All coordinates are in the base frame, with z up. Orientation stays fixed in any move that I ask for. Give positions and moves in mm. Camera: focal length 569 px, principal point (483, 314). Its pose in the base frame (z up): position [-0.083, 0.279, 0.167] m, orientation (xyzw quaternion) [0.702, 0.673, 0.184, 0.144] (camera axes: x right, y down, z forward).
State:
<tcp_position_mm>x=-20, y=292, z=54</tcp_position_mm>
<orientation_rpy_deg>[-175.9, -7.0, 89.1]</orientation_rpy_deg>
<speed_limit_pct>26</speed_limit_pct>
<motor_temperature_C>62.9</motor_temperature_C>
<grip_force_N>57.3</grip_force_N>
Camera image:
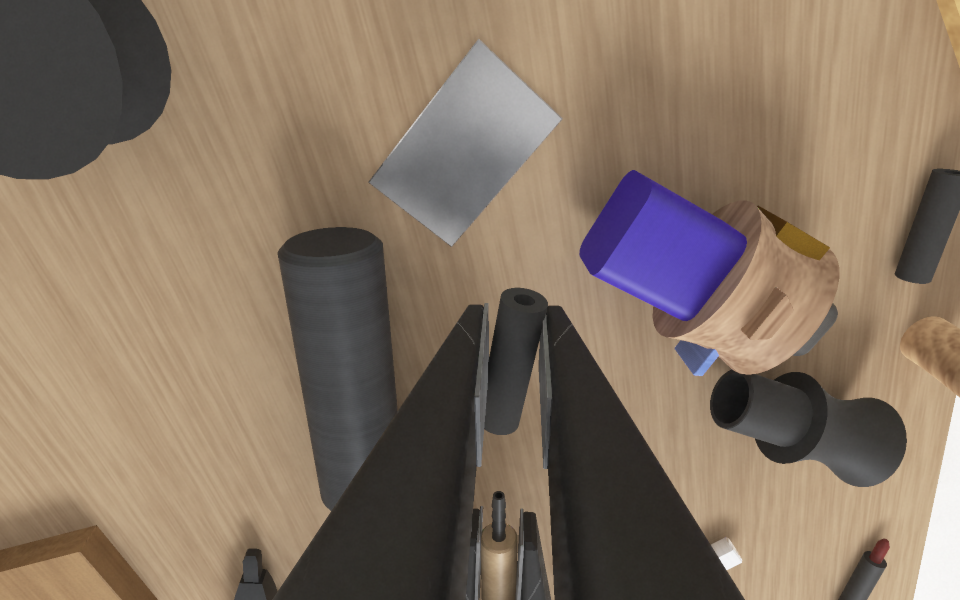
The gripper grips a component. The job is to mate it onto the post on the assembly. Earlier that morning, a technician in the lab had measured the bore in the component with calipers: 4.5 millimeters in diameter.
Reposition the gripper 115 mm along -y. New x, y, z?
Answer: x=-20, y=177, z=54

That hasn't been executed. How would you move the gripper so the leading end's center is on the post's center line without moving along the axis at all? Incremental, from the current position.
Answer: x=0, y=0, z=-4
